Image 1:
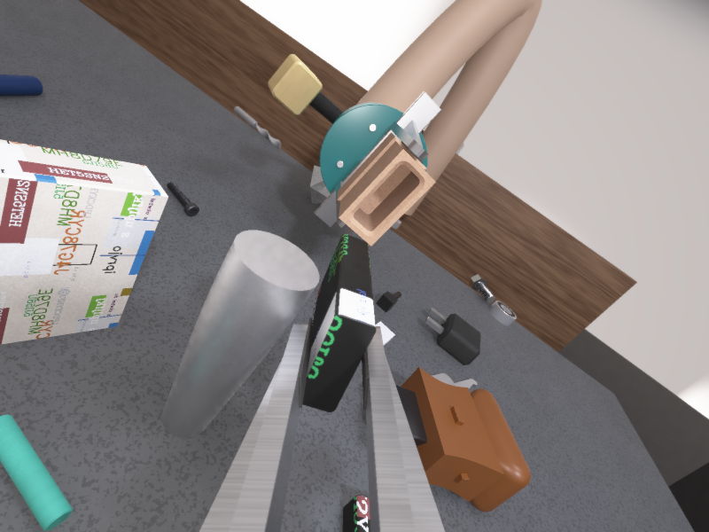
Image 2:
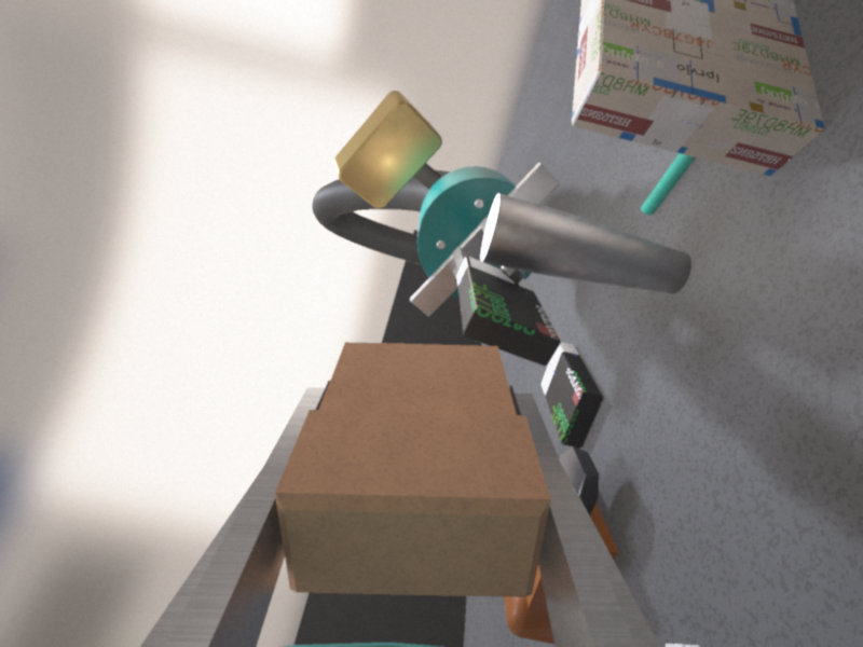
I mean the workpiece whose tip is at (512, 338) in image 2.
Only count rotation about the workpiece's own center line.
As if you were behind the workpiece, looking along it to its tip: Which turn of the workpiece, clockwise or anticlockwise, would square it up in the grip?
Anticlockwise

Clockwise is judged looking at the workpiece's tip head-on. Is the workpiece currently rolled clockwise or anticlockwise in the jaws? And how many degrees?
Anticlockwise, 20°

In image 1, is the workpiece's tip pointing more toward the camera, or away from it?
Away

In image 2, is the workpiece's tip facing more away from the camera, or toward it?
Toward

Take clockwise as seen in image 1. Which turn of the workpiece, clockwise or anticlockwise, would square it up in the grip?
Anticlockwise

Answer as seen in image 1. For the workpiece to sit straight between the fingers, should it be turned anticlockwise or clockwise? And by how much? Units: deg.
Anticlockwise, 20°
